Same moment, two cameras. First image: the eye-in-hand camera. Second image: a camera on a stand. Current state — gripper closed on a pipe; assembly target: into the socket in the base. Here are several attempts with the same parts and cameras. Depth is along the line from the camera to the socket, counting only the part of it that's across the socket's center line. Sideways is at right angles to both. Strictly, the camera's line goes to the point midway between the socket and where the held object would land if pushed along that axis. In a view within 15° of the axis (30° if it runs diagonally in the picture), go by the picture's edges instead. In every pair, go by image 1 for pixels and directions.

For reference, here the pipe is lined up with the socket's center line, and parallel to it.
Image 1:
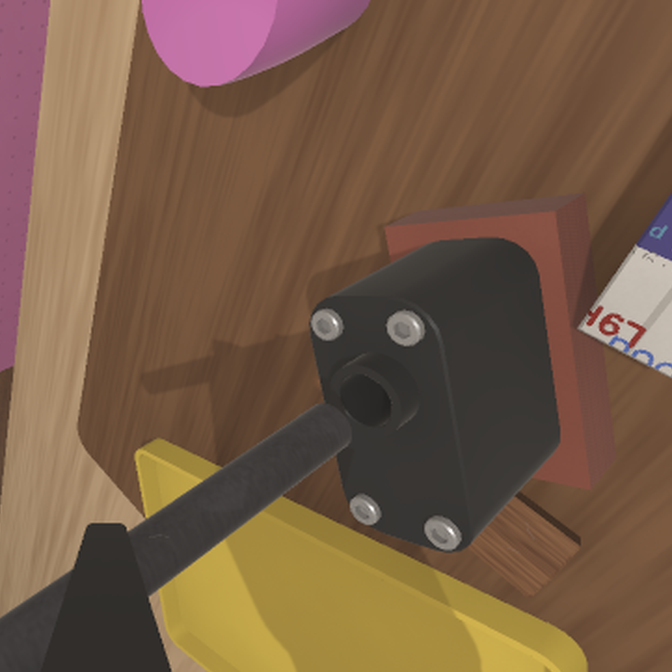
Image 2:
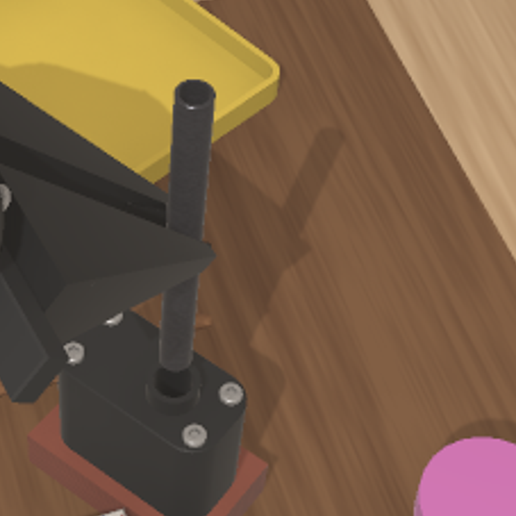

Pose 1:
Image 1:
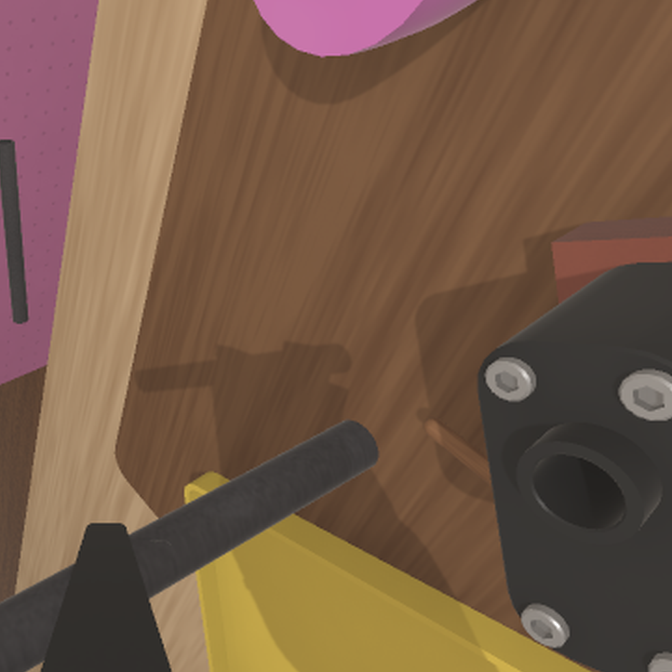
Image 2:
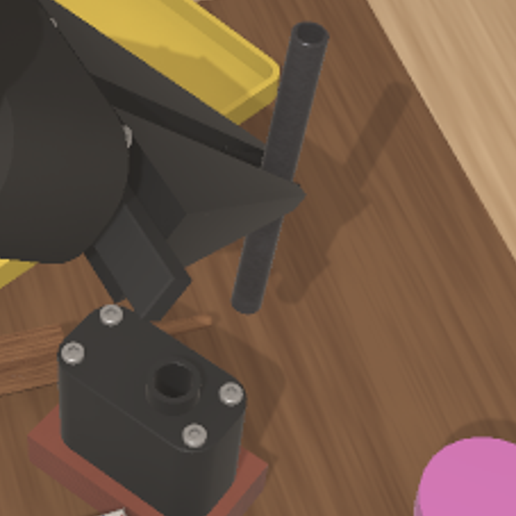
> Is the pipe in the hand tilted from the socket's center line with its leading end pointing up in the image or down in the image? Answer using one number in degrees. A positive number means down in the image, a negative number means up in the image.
4.4

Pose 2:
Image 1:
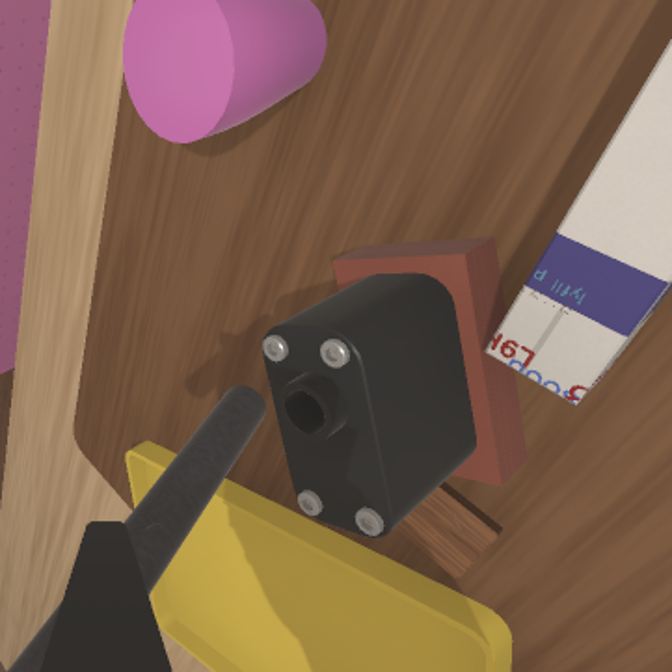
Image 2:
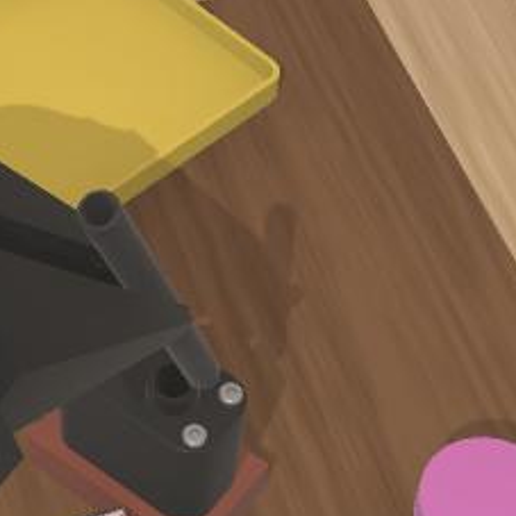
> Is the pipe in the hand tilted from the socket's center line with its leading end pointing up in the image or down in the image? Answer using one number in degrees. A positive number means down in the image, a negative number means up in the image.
-13.5
